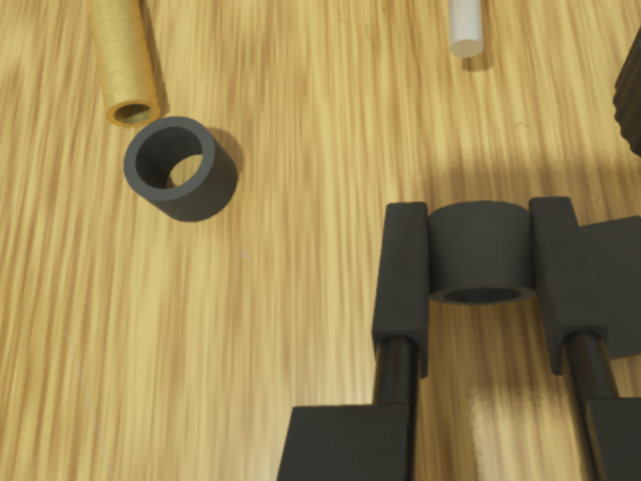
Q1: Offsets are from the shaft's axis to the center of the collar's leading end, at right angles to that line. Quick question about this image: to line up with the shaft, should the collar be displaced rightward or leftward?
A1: It should be displaced leftward.
